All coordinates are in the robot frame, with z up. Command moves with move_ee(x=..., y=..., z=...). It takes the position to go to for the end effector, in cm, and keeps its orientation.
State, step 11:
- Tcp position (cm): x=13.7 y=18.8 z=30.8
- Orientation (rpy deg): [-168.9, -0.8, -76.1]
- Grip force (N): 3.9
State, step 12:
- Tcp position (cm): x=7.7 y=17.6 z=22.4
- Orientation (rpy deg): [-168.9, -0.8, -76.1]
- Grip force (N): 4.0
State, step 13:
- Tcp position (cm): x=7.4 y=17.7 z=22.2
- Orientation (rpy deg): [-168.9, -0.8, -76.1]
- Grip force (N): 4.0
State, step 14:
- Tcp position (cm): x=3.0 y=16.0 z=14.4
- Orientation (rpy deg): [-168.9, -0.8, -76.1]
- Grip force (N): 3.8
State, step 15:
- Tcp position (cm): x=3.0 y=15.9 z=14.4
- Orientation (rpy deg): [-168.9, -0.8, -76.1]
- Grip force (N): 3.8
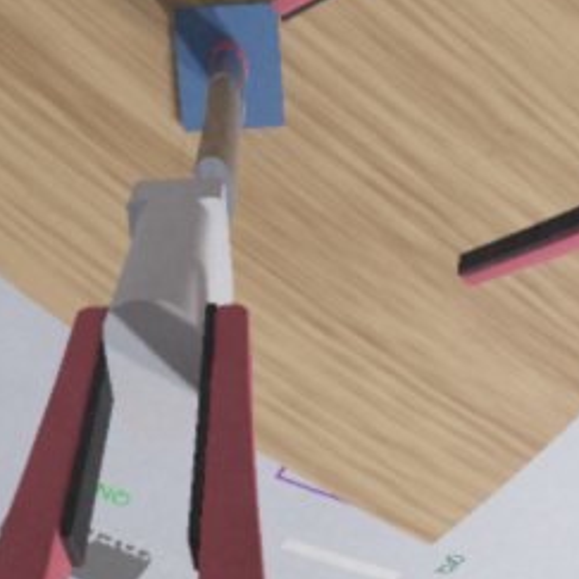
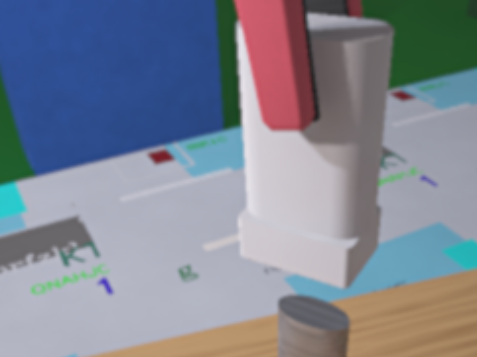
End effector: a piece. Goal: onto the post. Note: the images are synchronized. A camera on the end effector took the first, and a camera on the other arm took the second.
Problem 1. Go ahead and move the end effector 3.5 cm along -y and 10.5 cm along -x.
move_ee(x=-7.5, y=12.4, z=14.4)
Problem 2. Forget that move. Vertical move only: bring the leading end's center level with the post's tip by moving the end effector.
move_ee(x=3.0, y=15.9, z=13.3)
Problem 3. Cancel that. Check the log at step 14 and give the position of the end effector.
x=3.0 y=16.0 z=14.4
